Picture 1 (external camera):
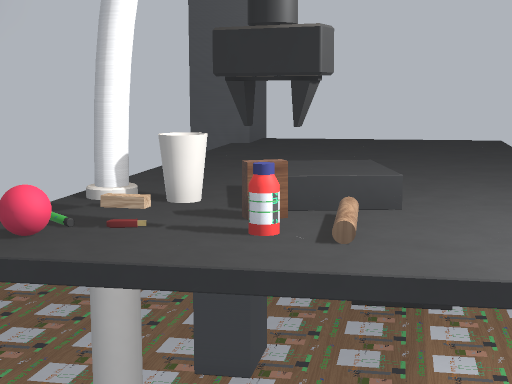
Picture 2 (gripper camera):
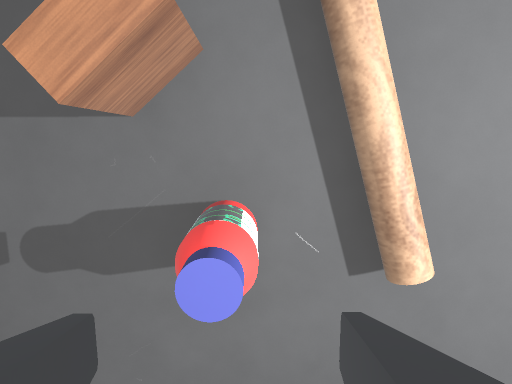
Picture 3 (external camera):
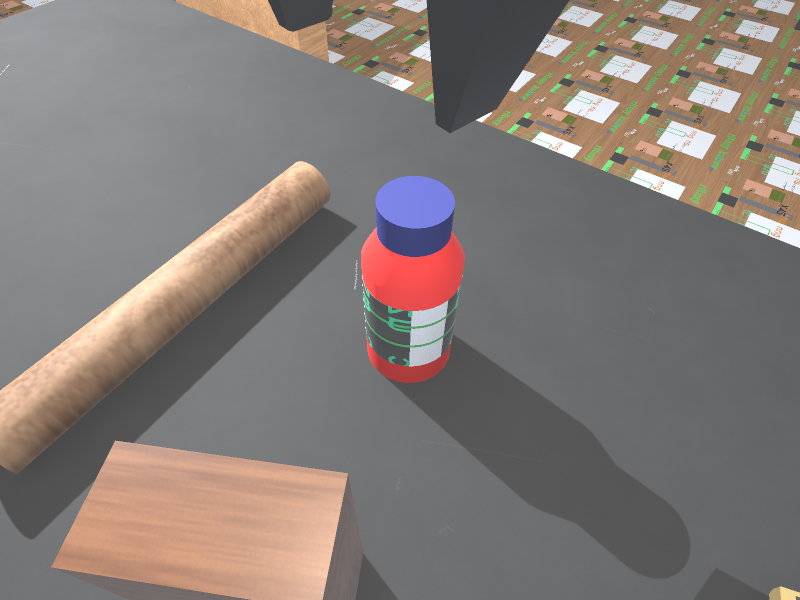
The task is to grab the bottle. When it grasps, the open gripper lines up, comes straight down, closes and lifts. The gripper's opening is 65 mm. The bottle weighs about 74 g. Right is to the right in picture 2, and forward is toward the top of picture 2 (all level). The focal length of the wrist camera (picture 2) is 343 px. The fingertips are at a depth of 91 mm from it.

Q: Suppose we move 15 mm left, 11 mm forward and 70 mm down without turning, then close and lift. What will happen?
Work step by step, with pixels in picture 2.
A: Open fingertips: [131, 229] and [272, 228]
Their height above the table: 71 mm
Way in: clear.
The fingers overlap it by 22 mm from their tips.
They meet a corner or a slope.
That's too steep for friction to hold.
Answer: It slips out as the fingers close.
